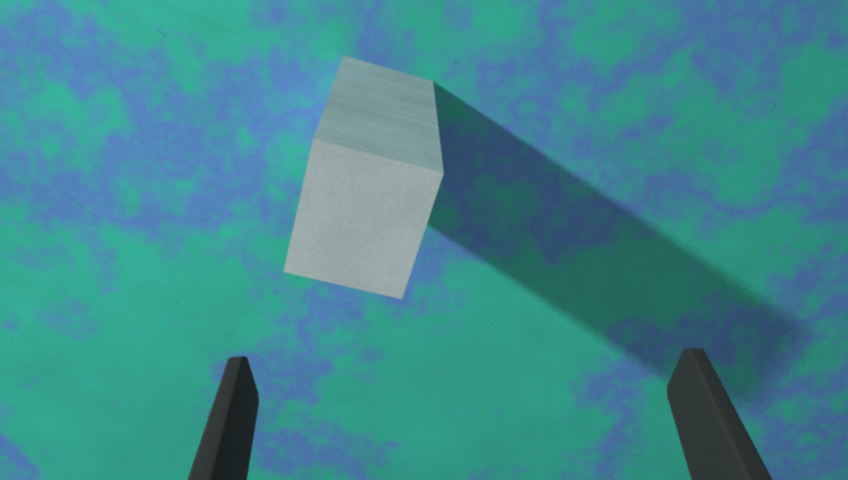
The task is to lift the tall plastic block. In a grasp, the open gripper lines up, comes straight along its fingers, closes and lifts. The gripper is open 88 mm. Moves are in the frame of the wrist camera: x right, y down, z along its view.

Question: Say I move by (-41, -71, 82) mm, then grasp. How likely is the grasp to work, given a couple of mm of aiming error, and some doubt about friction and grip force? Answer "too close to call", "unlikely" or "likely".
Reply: likely
